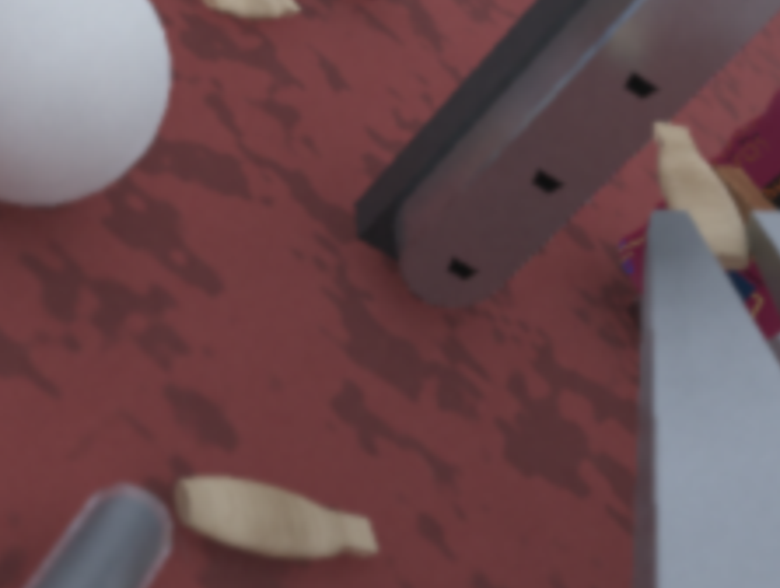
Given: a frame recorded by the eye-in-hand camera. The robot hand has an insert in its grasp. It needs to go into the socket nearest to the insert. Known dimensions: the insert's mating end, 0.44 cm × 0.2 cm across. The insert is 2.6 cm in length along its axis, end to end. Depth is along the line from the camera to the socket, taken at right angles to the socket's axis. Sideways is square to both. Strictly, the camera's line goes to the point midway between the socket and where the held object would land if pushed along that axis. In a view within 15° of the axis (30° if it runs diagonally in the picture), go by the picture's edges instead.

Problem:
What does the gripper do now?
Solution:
Tilt the insert's tail end 3° toward the camera, pivoting on its tip. Turn it 22° clockwise, as seen from its tail end. Shift the insert 1 mm left and 1 mm toward the camera. Then guide it straight in.
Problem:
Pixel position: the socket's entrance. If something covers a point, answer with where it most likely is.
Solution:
[639, 86]
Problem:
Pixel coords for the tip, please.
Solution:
[667, 130]
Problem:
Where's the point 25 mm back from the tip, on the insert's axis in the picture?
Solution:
[724, 257]
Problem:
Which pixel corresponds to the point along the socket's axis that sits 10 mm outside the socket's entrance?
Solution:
[658, 125]
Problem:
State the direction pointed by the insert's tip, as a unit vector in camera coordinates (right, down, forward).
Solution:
[0.01, -0.59, 0.81]
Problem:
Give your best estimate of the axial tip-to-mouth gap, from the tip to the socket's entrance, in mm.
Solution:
10 mm
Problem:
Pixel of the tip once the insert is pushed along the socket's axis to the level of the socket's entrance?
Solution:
[647, 92]
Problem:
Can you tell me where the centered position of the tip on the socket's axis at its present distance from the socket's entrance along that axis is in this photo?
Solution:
[658, 125]
